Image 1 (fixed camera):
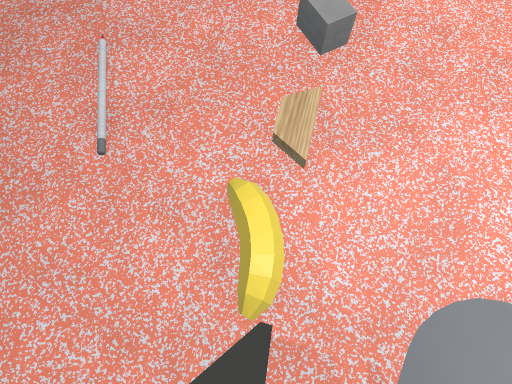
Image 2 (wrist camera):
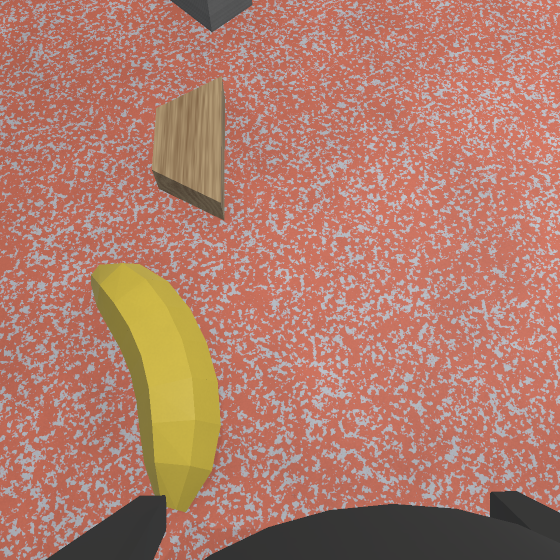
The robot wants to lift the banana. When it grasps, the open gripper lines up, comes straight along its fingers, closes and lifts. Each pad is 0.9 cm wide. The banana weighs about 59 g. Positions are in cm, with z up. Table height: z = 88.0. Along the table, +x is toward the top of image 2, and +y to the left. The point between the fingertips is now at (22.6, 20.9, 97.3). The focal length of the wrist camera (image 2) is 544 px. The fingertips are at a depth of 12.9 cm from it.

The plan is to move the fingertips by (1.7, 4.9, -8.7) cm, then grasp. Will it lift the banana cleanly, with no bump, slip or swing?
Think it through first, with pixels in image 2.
Open fingertips: (91, 471) and (284, 469)
Their height above the table: 0.6 cm
Way in: clear.
The fingers overlap it by 1.5 cm from their tips.
Width at the pads: 2.5 cm
Once gripped, the pads press on it about 10° from head-on.
Weight: about 59 g
Center of mass: (160, 362)
The pads can hold that.
Answer: Yes.

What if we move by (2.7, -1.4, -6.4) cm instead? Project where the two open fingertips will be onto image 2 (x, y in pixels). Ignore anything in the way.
(245, 437) and (456, 434)

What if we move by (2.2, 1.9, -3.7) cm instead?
(134, 441) and (377, 438)

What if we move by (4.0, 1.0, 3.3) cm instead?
(103, 304) and (466, 299)
